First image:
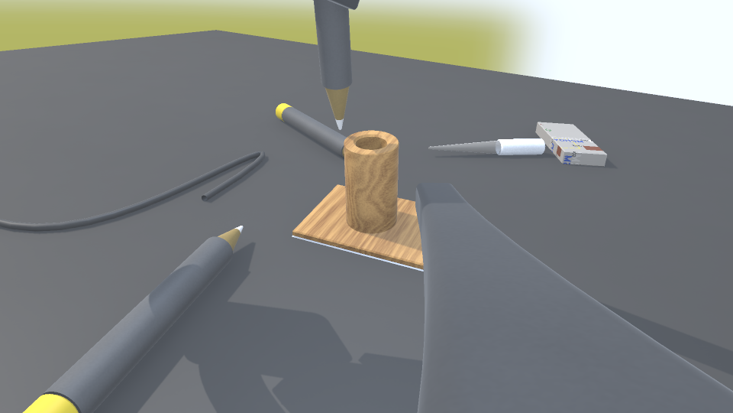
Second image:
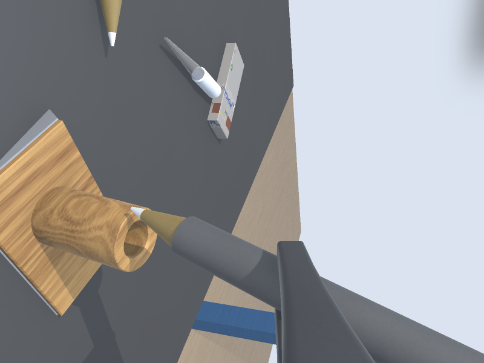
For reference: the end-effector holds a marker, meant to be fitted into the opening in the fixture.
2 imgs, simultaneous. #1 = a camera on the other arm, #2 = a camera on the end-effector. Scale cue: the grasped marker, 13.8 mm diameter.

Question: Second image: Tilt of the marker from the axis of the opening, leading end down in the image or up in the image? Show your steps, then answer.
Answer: Leading end at (131, 208)
50 mm back along its center line: (248, 267)
If it were straight, that would be at (260, 242)
The difference has a component of 27.6 px down in the image
At about 3.3 px/mm, that's 27.6 / 3.3 = 8.4 mm
Its back end leans asin(8.4 / 50) = 10° that way, so its leading end points up in the image
Answer: Up
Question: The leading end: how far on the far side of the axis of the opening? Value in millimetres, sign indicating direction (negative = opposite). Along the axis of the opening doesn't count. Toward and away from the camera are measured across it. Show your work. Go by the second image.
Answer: The second image: leading end at (131, 208), opening at (138, 239)
The first image: leading end at (340, 129), opening at (371, 141)
Let g be the gap along the axis, d the offset away from the second image's camera, and s the offset downward in the second image
s ≈ -10.4 mm
In the second image it looks -5.6 mm out along the axis: 0.82 g + 0.57 d + 0.02 s = -5.6
In the first image it looks -14.6 mm across the axis (right is positive): 0.99 d + 0.14 s = -14.6
Solving: g = 2.7 mm, d = -13.3 mm
Answer: -13.3
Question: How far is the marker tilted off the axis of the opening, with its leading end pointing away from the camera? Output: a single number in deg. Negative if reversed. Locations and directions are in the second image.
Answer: 3
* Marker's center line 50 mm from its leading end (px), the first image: (332, 27)
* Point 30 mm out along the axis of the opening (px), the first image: (371, 78)
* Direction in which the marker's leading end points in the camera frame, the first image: [0.03, 0.74, 0.67]
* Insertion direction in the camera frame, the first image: [0.01, 0.84, 0.53]
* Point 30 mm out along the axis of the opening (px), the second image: (205, 259)
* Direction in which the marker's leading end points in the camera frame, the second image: [-0.82, -0.33, 0.46]
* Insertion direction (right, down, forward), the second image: [-0.90, -0.18, 0.40]
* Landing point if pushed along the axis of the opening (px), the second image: (126, 206)
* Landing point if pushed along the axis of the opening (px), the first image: (340, 134)
